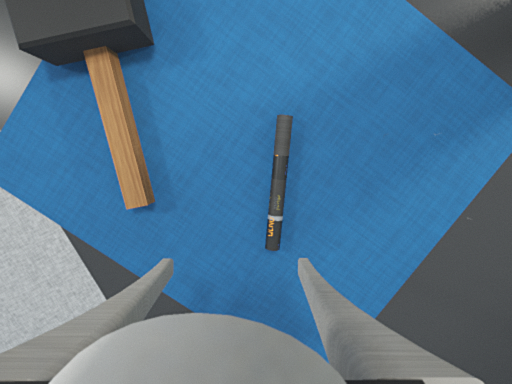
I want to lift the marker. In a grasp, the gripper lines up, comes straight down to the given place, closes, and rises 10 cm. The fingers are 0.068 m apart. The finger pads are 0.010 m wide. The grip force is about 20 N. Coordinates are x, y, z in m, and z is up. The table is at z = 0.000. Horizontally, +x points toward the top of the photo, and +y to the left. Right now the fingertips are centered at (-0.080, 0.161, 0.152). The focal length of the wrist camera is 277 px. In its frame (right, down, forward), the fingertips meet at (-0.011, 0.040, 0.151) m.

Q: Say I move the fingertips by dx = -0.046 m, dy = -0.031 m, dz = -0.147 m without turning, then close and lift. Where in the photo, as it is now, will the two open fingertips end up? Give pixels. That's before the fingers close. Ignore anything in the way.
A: (242, 252) and (304, 252)

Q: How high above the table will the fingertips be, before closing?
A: 0.006 m

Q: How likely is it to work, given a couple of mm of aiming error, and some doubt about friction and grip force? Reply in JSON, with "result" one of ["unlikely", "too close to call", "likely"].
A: {"result": "unlikely"}
